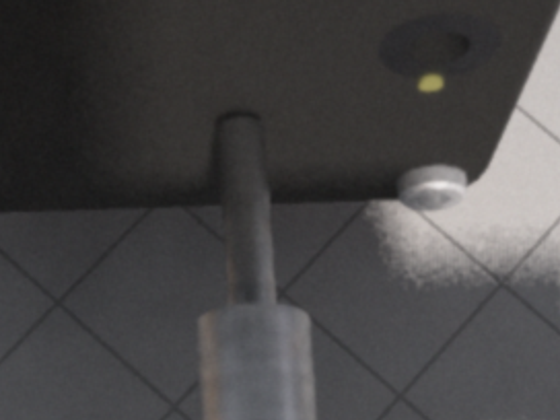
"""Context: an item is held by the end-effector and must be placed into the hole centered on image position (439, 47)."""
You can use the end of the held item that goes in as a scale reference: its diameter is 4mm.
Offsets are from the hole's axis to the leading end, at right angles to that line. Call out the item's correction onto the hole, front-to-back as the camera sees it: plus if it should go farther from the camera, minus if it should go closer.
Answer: -9 mm
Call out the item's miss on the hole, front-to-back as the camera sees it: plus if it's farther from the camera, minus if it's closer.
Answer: +9 mm
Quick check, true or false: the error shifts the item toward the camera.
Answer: False
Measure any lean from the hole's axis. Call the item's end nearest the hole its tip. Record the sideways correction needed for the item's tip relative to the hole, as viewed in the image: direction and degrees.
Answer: Right, 2°
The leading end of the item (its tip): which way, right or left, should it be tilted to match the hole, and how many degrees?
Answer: Right, 2°
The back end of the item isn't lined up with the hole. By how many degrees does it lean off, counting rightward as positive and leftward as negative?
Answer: +2°
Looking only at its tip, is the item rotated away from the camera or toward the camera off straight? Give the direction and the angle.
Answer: Away from the camera, 2°
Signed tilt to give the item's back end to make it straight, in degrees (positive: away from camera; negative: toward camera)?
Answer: +2°
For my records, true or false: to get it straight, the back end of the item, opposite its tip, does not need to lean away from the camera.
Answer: False
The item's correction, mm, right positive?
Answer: 16 mm
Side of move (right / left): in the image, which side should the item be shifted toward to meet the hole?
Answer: Right
